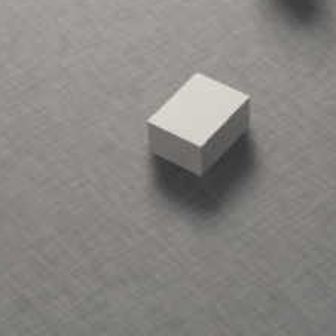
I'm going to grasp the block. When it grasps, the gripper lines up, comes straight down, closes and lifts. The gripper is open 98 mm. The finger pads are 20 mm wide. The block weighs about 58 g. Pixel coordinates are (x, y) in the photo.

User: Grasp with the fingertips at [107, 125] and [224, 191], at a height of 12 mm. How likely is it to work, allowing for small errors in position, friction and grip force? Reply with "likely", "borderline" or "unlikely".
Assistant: borderline
